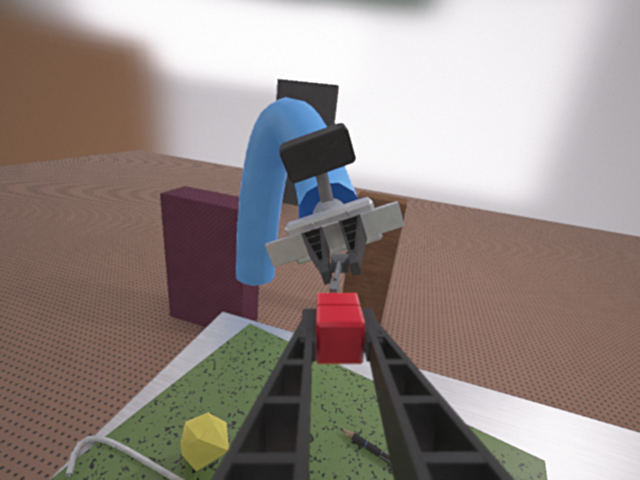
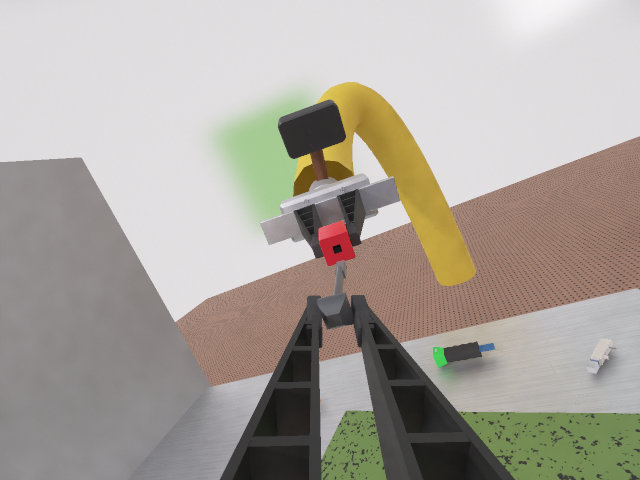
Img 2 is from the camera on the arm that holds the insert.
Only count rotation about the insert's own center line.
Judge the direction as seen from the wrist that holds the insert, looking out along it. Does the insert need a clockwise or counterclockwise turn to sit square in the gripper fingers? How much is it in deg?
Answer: 18° clockwise
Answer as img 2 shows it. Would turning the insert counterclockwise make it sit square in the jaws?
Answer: no
